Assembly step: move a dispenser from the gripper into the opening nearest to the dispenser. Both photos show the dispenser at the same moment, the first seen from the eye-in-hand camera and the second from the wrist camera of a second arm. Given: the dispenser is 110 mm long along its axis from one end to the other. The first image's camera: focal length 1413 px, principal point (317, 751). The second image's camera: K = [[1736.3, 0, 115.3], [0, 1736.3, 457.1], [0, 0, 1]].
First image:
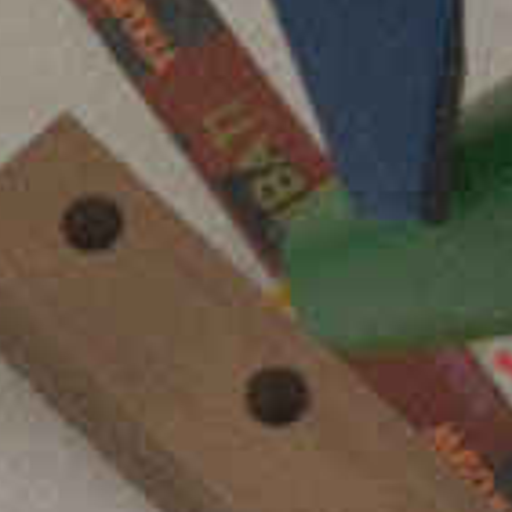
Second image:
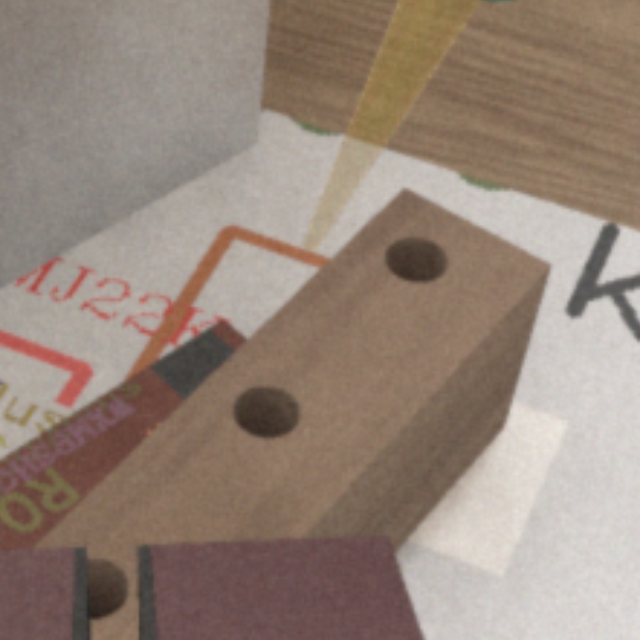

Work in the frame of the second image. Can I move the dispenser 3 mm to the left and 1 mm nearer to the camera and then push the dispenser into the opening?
No. Swing the dispenser's top 19° to the left and 22° nearer to the camera, pivoting on its lower end. Then make that move, and push it straight in.
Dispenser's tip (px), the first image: (270, 299)
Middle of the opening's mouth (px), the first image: (277, 396)
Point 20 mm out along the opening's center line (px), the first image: (273, 332)
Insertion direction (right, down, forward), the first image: [0.00, 0.20, 0.98]
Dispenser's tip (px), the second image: (309, 247)
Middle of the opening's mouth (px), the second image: (266, 411)
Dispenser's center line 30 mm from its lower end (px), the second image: (412, 49)
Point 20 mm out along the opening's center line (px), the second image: (276, 322)
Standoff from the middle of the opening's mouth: 35 mm
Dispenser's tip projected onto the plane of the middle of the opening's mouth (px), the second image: (288, 409)
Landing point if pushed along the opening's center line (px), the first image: (278, 416)

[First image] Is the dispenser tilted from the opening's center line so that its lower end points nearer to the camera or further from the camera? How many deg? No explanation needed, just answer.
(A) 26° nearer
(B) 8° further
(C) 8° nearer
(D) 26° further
D
